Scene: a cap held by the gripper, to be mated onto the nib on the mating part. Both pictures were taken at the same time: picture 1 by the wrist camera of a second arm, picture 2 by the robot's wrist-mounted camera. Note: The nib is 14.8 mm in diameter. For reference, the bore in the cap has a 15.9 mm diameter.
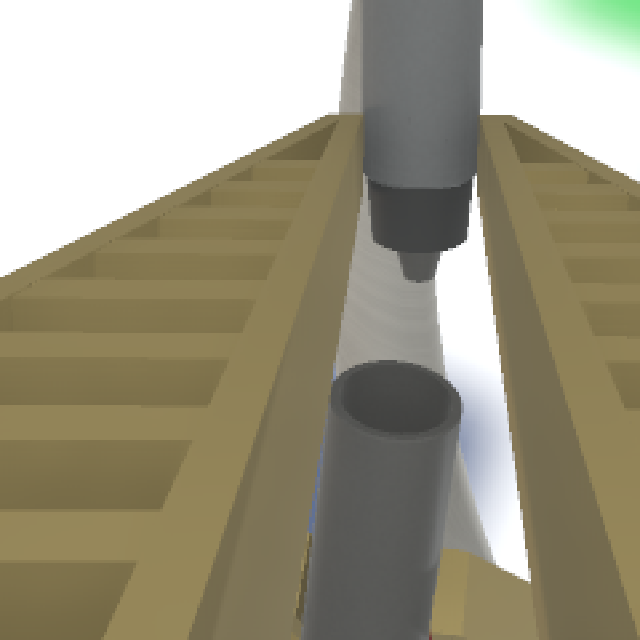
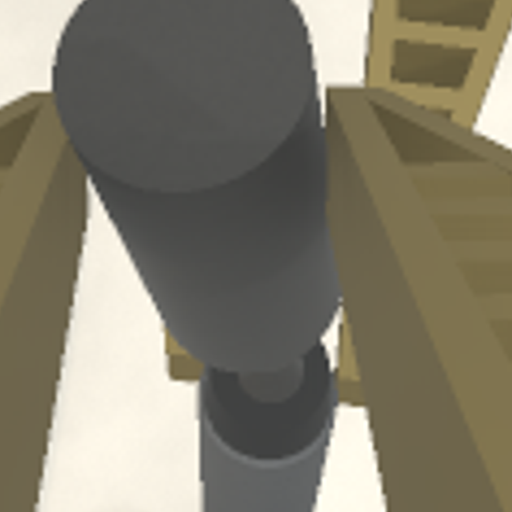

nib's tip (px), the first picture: (419, 275)
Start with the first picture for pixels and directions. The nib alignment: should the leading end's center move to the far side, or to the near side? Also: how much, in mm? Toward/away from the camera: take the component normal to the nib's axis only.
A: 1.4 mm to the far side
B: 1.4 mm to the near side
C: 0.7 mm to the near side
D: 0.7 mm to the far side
A
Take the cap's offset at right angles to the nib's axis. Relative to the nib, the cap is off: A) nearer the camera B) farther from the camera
A
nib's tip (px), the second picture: (271, 351)
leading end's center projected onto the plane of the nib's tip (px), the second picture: (245, 334)
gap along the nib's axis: 17.3 mm
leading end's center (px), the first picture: (396, 397)
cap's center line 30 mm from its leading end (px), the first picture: (372, 579)
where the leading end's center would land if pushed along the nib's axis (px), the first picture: (397, 279)
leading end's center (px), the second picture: (248, 275)
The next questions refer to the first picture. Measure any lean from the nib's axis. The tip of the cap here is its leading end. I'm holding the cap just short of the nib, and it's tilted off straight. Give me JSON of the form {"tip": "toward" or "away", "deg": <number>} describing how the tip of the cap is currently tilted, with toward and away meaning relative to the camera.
{"tip": "toward", "deg": 4}
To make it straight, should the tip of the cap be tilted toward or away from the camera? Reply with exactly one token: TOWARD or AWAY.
AWAY
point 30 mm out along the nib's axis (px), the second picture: (281, 245)
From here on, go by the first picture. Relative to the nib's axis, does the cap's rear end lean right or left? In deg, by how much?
left, 6°
